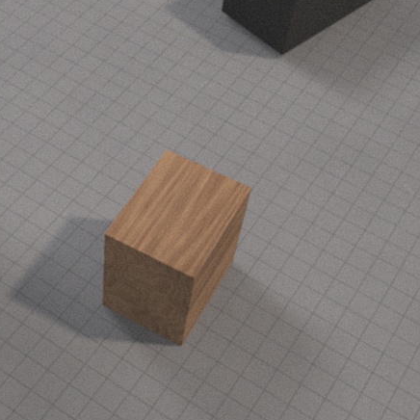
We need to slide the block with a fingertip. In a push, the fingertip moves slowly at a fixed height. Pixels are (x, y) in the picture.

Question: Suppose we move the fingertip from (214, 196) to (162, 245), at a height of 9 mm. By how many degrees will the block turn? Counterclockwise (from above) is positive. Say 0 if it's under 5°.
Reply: 19
